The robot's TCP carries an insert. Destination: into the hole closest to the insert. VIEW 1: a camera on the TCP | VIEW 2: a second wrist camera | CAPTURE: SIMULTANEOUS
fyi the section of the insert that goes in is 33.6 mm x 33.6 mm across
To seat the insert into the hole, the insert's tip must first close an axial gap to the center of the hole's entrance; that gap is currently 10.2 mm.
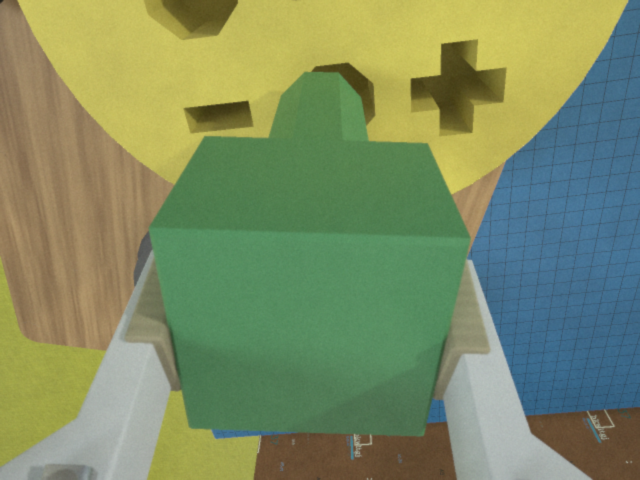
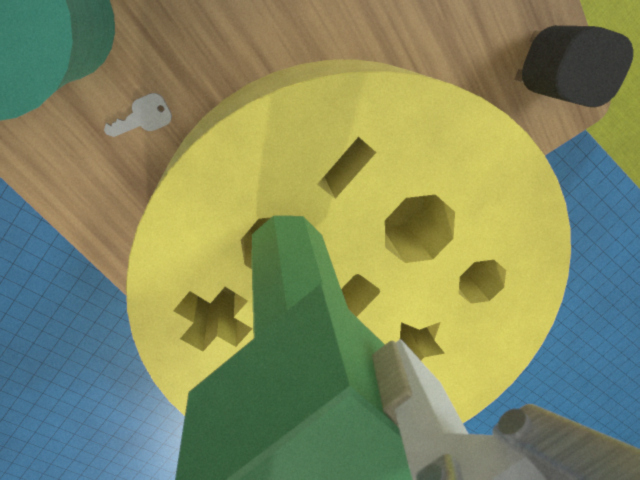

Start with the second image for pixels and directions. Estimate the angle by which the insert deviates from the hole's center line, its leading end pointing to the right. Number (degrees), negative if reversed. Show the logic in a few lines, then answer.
Leading end at (286, 247)
50 mm back along its center line: (296, 303)
If it were straight, that would be at (296, 303)
The difference has a component of 0.0 px to the left
At about 2.57 px/mm, that's 0.0 / 2.57 = 0.0 mm
Its rear end leans asin(0.0 / 50) = 0° that way
Answer: 0

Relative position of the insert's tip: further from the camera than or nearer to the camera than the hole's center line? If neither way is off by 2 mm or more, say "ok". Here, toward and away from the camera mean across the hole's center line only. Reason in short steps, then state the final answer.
The second image: leading end at (286, 247), hole at (276, 248)
The first image: leading end at (320, 112), hole at (335, 104)
Let g be the gap along the axis, d the offset away from the second image's camera, and s the offset to the right in the second image
s ≈ 5.0 mm
In the second image it looks 0.5 mm out along the axis: 0.44 g + 0.9 d - 0.02 s = 0.5
In the first image it looks 3.2 mm out along the axis: 0.3 g - 0.74 d - 0.6 s = 3.2
Solving: g = 10.1 mm, d = -4.3 mm
Answer: nearer
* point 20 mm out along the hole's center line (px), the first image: (336, 119)
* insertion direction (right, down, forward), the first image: [0.02, -0.55, 0.84]
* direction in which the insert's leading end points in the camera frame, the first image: [0.02, -0.55, 0.84]
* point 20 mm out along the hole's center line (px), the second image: (279, 266)
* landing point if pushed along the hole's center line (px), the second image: (285, 239)
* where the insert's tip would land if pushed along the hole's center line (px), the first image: (320, 105)
